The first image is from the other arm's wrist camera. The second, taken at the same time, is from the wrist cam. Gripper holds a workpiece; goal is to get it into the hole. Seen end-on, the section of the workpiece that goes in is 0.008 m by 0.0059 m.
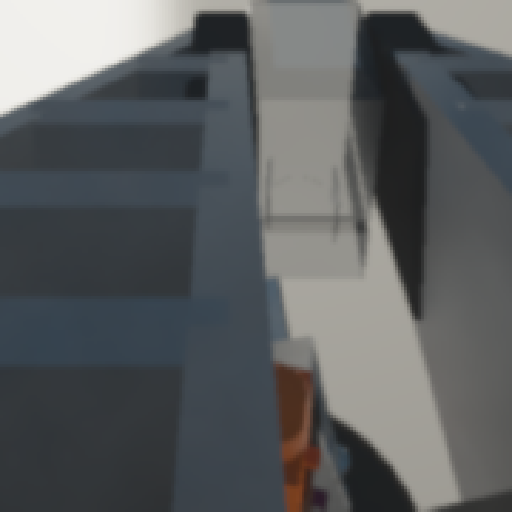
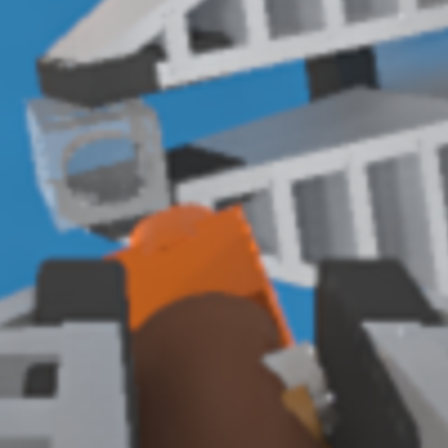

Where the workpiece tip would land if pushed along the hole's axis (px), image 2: [116, 160]
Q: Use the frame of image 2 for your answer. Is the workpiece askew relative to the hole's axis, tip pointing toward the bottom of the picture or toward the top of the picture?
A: Up
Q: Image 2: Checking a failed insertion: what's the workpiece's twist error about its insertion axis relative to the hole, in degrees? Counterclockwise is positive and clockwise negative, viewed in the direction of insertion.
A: 13°
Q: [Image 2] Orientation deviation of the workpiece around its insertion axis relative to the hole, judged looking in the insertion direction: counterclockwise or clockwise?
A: counterclockwise
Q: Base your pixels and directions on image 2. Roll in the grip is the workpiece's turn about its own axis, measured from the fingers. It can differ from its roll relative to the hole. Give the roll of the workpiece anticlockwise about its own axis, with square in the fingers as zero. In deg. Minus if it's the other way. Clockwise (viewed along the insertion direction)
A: 22
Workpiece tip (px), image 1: [281, 402]
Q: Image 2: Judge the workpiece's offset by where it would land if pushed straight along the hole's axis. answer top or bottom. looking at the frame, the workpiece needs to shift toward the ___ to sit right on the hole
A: bottom
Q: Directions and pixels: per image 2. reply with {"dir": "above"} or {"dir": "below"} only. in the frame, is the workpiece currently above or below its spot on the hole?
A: {"dir": "above"}
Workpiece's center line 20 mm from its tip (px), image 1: [283, 462]
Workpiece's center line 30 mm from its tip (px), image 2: [216, 432]
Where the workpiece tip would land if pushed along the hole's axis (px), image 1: [291, 227]
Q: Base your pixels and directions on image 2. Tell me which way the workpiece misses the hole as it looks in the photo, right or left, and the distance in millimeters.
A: Right, 1.0 millimeters
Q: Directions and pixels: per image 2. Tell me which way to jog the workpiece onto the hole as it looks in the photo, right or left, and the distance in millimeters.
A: Left, 1.0 millimeters
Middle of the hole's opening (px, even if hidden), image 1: [300, 217]
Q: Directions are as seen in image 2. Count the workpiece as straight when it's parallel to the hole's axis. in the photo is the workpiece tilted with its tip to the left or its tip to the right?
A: right
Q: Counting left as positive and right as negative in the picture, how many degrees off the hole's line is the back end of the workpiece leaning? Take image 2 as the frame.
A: 8°
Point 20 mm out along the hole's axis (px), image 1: [293, 337]
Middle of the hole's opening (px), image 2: [107, 171]
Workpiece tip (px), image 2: [177, 240]
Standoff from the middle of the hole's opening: 30.5 mm
